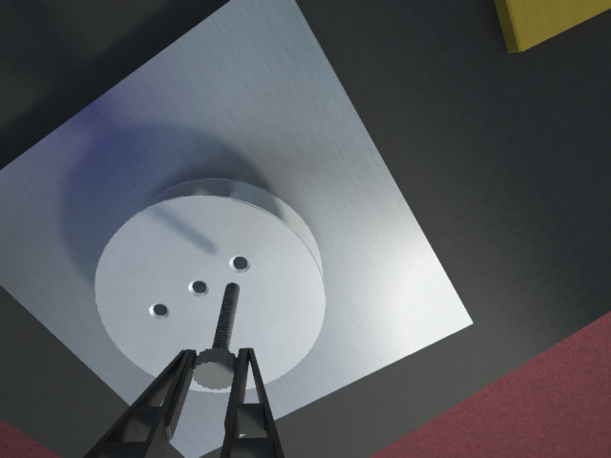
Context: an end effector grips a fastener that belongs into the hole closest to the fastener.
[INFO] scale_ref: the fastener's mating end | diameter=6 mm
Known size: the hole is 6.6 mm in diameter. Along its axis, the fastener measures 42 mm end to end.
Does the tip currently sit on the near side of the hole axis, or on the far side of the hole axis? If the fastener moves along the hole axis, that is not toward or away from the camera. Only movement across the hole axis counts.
far side
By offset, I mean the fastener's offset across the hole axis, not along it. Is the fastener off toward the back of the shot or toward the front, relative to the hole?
Toward the back
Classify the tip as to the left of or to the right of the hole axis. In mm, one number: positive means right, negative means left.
-0.1
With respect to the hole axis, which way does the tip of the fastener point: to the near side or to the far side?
near side
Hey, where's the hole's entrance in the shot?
[240, 264]
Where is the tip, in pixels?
[233, 287]
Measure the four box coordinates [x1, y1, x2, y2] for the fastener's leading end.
[225, 282, 240, 292]
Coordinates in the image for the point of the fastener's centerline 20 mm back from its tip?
[225, 324]
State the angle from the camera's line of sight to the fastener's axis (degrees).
42
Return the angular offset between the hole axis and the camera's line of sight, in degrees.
28
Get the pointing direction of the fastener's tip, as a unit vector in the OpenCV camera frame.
[-0.02, -0.55, 0.84]
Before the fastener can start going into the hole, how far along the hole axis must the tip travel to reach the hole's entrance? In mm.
12.8 mm
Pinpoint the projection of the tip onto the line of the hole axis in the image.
[235, 278]
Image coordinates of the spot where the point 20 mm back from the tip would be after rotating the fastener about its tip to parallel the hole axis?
[224, 316]
